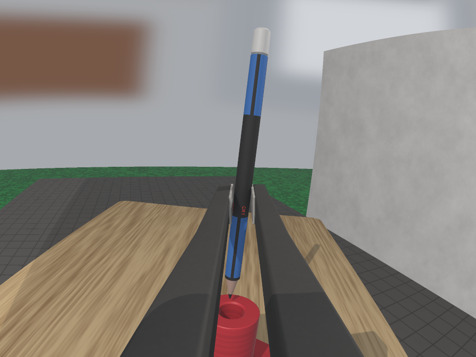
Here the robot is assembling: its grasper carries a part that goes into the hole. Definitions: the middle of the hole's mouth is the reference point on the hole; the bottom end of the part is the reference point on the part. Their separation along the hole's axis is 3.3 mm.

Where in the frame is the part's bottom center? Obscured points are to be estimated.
(229, 298)
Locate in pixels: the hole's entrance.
(231, 310)
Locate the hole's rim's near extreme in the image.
(230, 318)
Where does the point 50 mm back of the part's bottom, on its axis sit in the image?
(241, 205)
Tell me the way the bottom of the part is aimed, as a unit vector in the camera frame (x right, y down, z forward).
[-0.12, 0.97, 0.22]
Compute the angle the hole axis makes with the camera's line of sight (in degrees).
52°
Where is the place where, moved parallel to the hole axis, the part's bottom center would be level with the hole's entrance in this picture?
(229, 303)
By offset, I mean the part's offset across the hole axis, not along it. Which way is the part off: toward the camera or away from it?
Away from the camera, 5.6 mm.
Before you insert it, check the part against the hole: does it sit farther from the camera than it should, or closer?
Farther
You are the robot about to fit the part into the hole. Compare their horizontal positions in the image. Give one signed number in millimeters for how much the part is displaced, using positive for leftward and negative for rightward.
+1.3 mm
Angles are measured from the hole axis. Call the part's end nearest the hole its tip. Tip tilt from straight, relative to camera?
2° toward the camera.
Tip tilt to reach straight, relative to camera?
2° away from the camera.
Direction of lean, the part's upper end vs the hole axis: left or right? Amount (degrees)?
Right, 2°
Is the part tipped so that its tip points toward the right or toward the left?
Its tip points toward the left.
